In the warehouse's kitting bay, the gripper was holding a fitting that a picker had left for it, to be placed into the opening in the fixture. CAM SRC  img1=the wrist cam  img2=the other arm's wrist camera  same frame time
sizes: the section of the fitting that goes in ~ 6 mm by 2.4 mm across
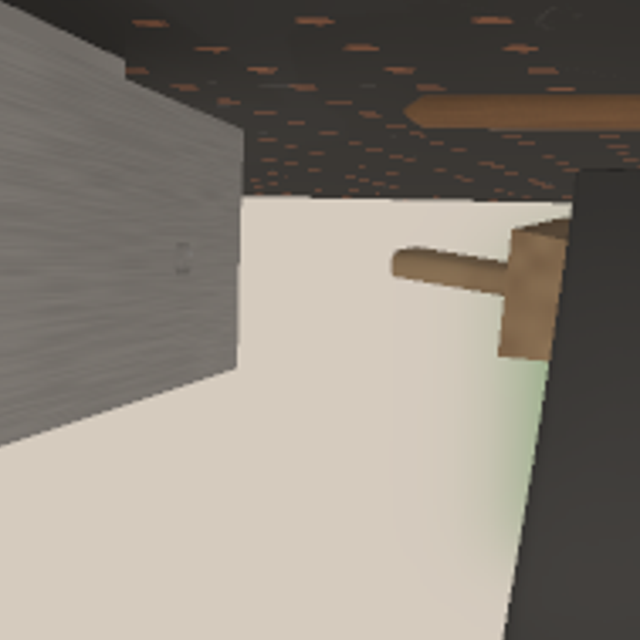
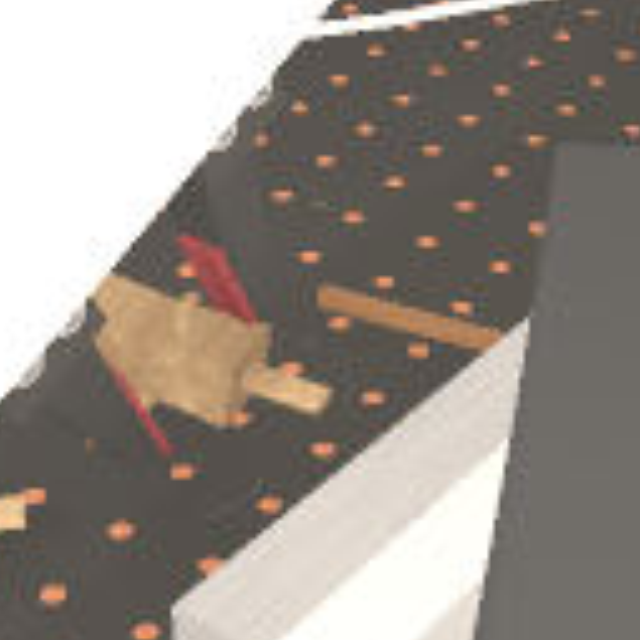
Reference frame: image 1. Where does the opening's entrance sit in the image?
(183, 258)

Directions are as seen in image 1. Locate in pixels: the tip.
(403, 261)

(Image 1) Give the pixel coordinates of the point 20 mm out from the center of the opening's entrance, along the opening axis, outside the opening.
(400, 265)

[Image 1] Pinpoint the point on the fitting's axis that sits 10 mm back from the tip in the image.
(510, 279)

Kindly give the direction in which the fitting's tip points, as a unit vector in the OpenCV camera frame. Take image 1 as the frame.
[-0.96, -0.15, 0.23]

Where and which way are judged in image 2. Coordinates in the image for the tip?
(324, 402)

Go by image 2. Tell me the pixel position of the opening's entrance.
(442, 449)

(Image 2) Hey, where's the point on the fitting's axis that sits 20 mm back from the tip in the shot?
(198, 359)

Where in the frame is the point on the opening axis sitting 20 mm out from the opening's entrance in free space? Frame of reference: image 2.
(332, 397)

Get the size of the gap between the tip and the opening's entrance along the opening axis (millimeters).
20

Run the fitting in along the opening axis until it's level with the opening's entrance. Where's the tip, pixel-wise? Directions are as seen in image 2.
(437, 455)

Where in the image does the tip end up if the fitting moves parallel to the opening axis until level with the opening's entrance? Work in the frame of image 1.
(179, 254)

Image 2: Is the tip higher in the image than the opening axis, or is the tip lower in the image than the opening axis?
Lower

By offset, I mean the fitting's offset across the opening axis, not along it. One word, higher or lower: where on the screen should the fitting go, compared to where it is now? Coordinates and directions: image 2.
higher

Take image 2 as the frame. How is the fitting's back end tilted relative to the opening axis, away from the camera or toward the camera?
Toward

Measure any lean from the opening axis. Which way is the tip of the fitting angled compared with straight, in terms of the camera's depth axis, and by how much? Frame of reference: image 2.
Away from the camera, 17.4°

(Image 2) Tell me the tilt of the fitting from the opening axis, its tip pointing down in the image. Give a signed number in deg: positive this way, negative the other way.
-6.4

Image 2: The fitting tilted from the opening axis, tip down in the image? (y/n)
No

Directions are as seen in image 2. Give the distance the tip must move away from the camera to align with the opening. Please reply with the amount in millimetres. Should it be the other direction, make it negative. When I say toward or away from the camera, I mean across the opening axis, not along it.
1

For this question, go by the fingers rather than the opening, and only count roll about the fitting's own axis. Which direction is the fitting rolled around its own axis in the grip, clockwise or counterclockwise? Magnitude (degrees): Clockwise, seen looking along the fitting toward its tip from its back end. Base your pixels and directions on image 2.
33.3° counterclockwise

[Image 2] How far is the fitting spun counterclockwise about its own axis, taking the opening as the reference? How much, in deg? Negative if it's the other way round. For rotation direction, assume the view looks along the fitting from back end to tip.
7.3

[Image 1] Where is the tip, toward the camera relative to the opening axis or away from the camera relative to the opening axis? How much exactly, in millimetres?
1 mm toward

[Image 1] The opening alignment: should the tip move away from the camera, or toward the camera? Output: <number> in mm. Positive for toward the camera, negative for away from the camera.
-1

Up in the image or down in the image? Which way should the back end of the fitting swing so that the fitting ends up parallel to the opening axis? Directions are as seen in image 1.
Up

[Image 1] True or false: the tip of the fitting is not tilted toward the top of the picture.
False
